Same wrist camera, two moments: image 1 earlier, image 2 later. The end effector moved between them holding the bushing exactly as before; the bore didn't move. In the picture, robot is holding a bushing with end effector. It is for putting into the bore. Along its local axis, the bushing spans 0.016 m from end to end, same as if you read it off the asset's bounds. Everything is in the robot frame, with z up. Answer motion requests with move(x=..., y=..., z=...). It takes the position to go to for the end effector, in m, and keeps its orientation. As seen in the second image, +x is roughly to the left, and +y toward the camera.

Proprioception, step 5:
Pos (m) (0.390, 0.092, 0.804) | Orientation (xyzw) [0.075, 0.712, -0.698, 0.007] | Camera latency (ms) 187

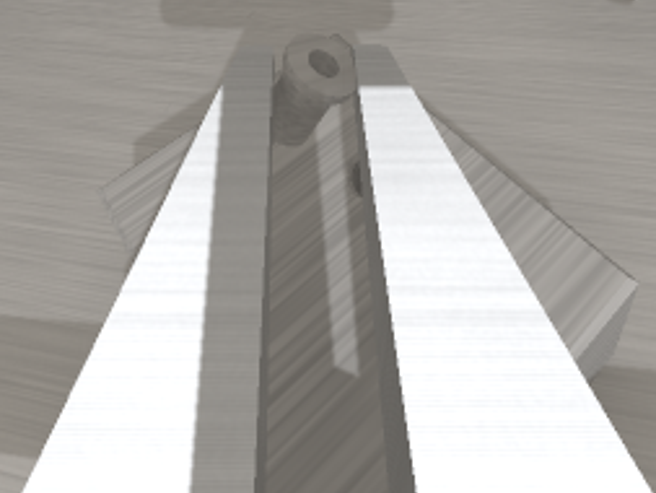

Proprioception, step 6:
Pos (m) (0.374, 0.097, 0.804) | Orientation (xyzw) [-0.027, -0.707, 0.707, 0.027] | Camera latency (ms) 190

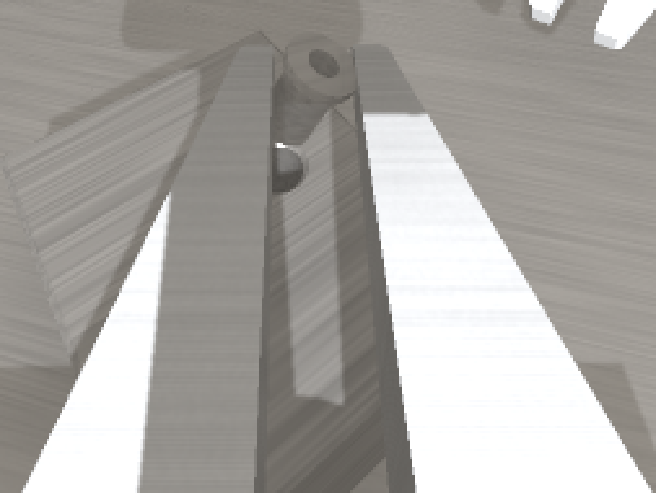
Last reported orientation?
[-0.027, -0.707, 0.707, 0.027]
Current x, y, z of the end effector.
(0.374, 0.097, 0.804)
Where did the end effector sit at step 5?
(0.390, 0.092, 0.804)
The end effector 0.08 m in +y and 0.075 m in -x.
move(x=0.299, y=0.177, z=0.804)
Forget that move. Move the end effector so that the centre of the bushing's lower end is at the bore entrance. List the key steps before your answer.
Now at (0.374, 0.097, 0.804)
Move by (0.002, -0.003, -0.016)
x: 0.374 + 0.002 = 0.376
y: 0.097 - 0.003 = 0.094
z: 0.804 - 0.016 = 0.788
Final answer: move(x=0.376, y=0.094, z=0.788)
